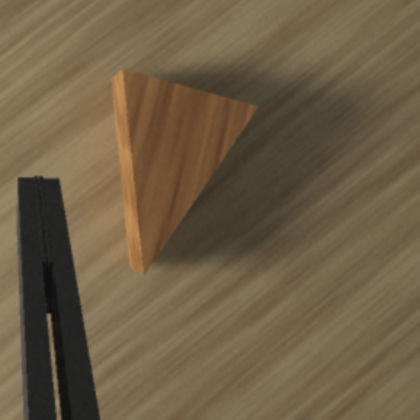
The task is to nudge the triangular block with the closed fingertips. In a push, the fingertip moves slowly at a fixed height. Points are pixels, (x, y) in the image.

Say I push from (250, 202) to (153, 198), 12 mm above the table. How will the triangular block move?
It slides, and turns clockwise by about 30° (seen from above).
